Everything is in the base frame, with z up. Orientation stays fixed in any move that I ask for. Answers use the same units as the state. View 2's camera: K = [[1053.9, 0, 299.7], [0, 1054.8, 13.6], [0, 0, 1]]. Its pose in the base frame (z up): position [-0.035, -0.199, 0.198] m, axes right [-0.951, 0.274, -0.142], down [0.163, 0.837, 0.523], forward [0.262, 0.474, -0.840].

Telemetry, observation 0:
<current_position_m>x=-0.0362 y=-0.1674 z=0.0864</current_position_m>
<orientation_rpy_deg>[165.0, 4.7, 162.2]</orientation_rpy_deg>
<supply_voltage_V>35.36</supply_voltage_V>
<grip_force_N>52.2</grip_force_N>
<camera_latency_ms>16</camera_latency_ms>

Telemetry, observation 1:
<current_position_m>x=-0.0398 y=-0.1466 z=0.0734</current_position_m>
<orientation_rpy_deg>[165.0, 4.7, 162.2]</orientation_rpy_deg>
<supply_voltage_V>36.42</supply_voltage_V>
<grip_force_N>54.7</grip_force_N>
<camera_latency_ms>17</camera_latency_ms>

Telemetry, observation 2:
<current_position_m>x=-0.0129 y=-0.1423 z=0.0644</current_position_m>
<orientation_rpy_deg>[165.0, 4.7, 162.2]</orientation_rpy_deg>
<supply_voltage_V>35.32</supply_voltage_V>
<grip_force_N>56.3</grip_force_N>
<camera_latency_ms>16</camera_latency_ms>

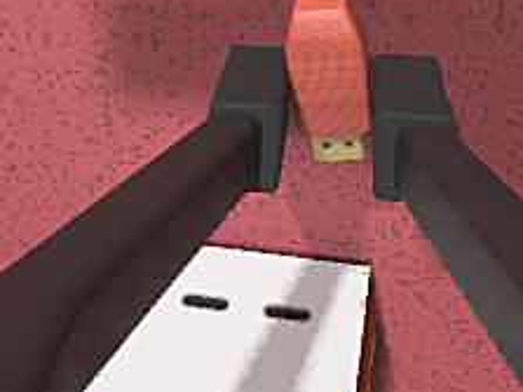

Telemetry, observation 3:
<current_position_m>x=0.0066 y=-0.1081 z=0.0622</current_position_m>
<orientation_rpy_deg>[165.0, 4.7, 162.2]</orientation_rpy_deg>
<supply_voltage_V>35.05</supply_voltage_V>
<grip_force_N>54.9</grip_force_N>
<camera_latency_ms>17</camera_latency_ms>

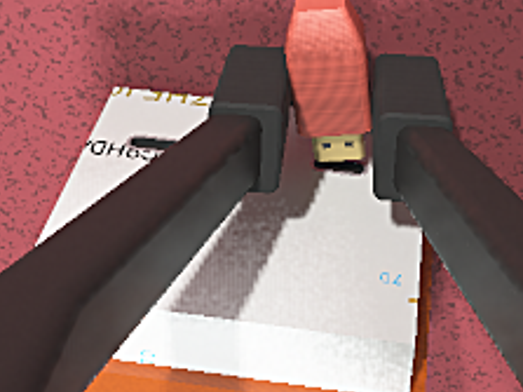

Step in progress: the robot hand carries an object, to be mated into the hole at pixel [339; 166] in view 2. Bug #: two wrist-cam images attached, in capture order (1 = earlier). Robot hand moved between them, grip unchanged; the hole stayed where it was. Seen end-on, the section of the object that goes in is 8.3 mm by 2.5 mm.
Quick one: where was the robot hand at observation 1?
x=-0.0398 y=-0.1466 z=0.0734

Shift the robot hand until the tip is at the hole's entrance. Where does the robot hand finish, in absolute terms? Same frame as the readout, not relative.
x=0.0076 y=-0.1052 z=0.0609
